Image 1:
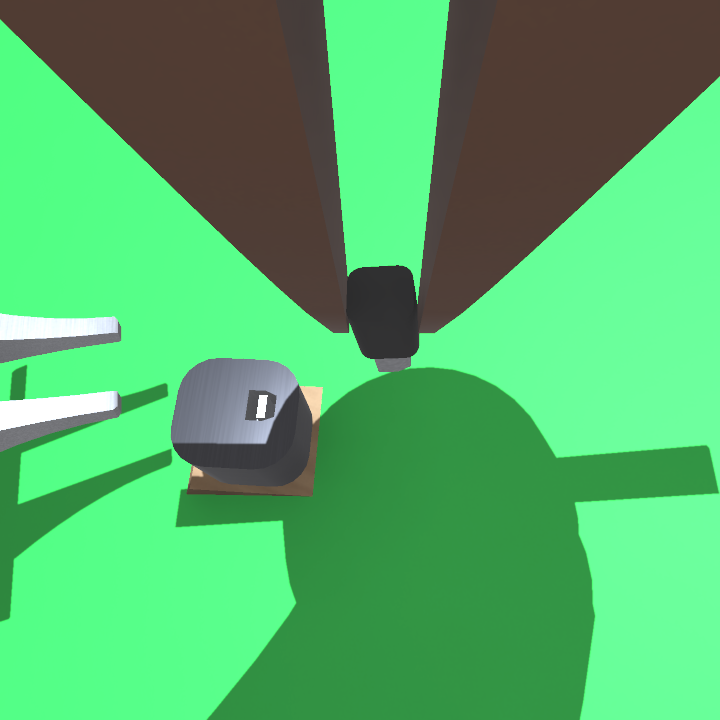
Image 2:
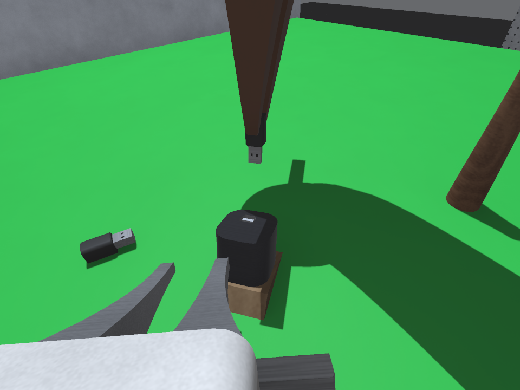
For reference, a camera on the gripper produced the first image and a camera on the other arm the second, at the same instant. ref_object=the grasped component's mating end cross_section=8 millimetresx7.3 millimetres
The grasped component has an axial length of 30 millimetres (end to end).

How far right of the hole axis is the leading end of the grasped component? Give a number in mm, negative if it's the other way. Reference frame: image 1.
34.7

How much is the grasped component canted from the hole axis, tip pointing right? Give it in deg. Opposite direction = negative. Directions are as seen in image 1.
6

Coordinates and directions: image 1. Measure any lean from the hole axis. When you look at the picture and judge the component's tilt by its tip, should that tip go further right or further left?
The tip should go further left.
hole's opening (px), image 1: (261, 405)
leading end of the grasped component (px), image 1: (394, 355)
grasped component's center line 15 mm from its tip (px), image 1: (388, 328)
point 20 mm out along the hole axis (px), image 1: (242, 379)
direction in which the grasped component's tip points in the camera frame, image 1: [0.15, 0.36, 0.92]
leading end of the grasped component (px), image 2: (255, 161)
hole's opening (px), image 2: (248, 218)
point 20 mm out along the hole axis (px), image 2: (248, 186)
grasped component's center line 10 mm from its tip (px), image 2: (255, 146)
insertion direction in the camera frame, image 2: [-0.02, 0.91, 0.42]
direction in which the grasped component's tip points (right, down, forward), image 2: [-0.01, 0.86, 0.51]
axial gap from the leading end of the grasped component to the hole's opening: 22.6 mm
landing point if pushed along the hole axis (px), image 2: (255, 193)
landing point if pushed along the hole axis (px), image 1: (394, 387)
